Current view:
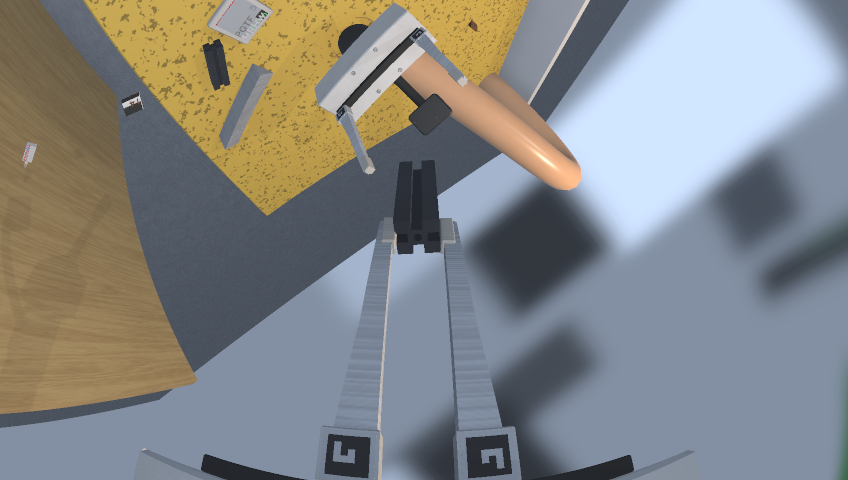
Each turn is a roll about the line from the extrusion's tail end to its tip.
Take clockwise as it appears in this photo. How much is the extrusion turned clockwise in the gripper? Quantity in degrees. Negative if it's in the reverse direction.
-4.6
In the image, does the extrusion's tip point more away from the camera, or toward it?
Away
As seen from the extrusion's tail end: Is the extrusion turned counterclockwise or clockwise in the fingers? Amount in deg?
Counterclockwise, 4.6°
